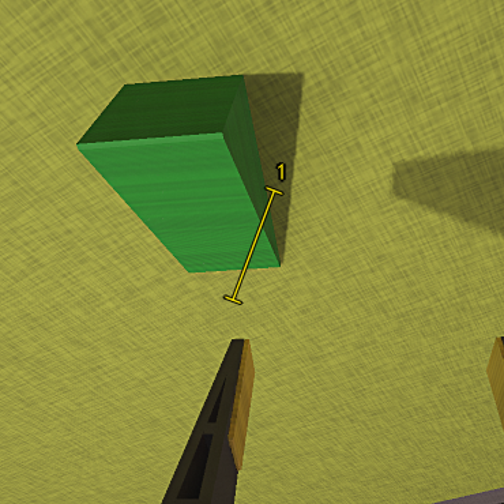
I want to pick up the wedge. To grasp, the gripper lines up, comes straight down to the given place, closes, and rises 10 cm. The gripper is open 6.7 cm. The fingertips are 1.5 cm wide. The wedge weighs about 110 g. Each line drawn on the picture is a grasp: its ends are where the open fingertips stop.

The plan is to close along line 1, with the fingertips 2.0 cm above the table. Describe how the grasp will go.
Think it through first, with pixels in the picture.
Open fingertips: [232, 300] and [274, 190]
Way in: a finger hits the wedge at [250, 200].
Answer: A finger hits the wedge on the way in.
